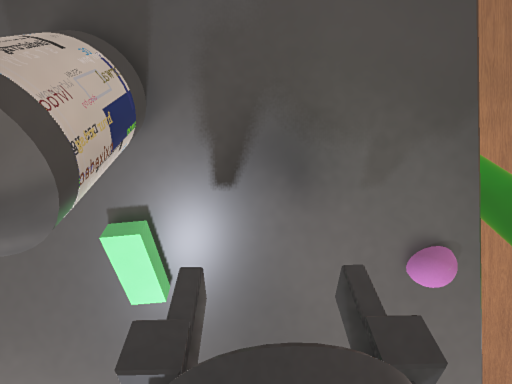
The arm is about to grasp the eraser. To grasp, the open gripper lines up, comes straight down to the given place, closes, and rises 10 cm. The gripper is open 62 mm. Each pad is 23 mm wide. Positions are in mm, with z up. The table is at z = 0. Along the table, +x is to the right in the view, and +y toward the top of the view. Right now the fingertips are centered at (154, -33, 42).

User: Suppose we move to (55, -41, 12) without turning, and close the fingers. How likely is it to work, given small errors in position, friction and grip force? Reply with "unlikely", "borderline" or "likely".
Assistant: borderline

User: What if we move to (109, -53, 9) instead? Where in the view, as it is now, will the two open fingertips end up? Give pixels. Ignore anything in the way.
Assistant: (137, 264) and (242, 263)

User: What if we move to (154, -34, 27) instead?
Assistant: (207, 262) and (329, 261)

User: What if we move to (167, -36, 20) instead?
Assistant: (234, 254) and (350, 252)

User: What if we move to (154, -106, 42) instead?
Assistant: (216, 367) and (320, 365)
